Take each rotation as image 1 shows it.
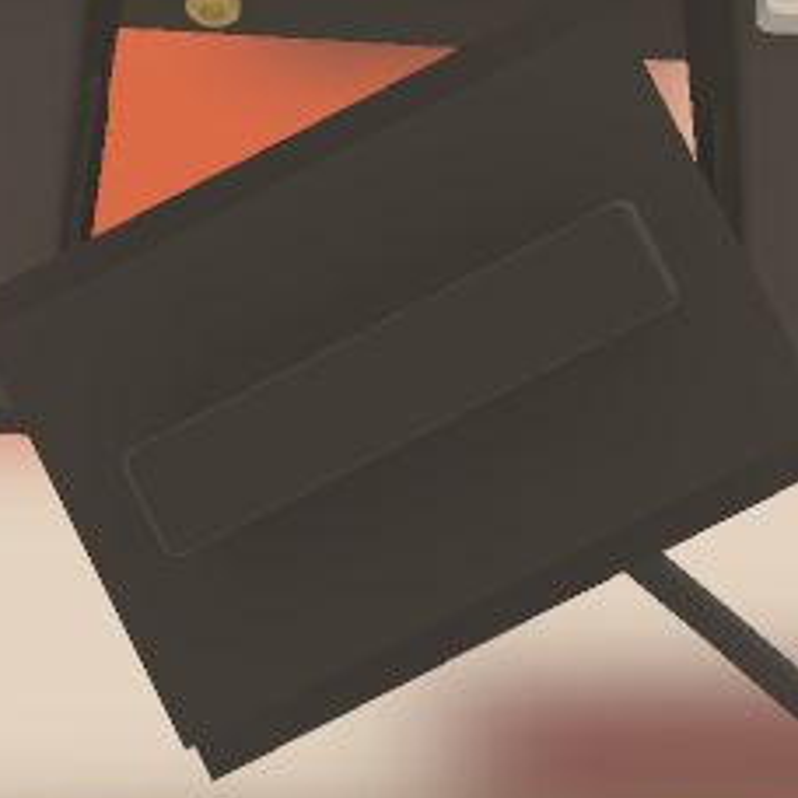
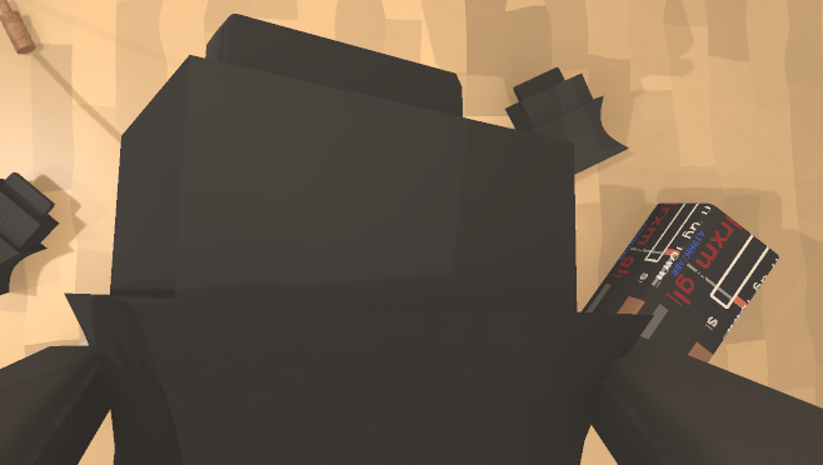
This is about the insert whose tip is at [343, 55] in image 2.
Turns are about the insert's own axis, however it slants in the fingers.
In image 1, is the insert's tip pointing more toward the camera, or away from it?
Toward
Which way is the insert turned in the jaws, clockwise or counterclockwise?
Counterclockwise
